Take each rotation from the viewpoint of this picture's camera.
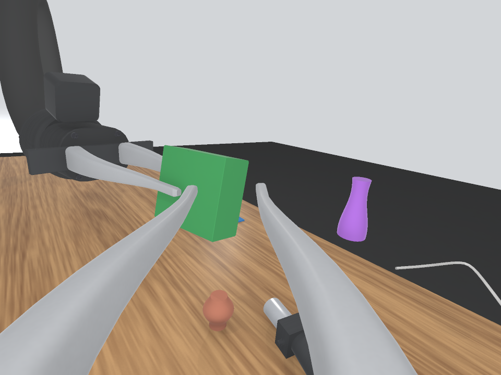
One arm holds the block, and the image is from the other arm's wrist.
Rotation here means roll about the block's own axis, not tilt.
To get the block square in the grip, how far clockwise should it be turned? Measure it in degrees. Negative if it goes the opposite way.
-11
